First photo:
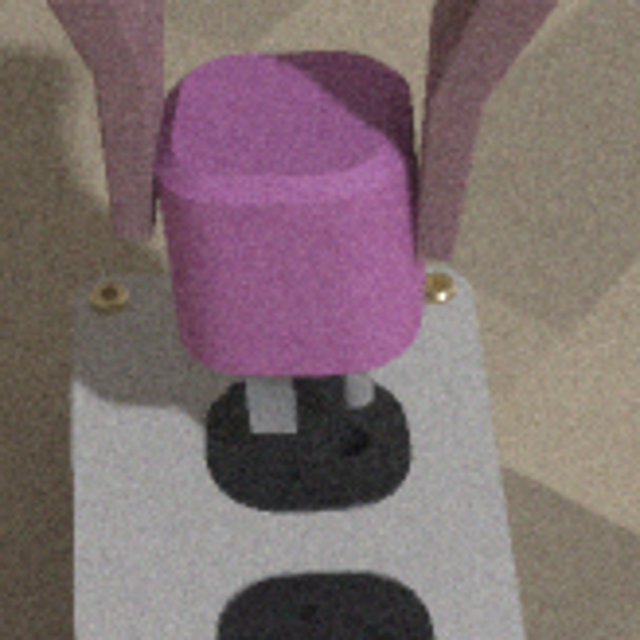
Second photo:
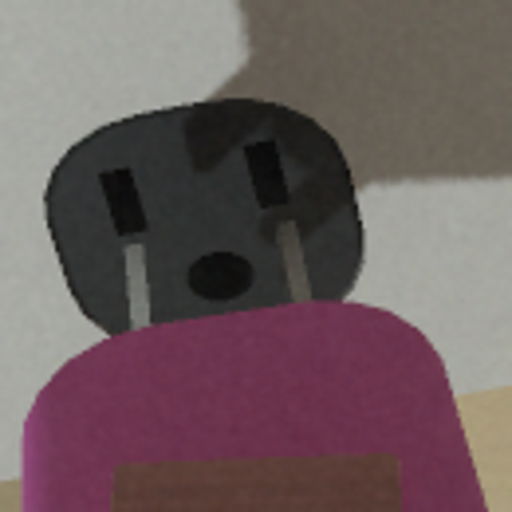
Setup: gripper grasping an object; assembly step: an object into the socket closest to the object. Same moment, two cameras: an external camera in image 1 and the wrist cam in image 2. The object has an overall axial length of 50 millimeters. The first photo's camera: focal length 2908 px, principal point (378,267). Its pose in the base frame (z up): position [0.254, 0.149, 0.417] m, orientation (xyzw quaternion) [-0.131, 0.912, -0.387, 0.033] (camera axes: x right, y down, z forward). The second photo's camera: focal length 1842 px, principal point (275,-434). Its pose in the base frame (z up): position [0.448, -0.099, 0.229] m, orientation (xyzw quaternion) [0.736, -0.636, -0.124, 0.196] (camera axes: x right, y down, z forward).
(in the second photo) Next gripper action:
Tilt the object's tail end 4 degrees left and 7 degrees farther from the camera, pivoting on its tip. Twist it 8 degrees counterclockwise, as seen from its tail end. Shift the object 1 mm left and 1 mm closer to the camera. Then guide it straight in.
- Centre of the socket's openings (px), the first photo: (307,440)
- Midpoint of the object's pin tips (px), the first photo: (314,399)
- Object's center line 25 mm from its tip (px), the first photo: (299,262)
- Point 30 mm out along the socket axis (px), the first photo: (313,291)
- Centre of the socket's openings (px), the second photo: (207,230)
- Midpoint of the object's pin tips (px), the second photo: (217,309)
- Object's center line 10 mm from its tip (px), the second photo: (230,399)
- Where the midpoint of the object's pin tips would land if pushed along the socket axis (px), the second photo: (213,236)
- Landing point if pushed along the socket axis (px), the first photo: (313,438)
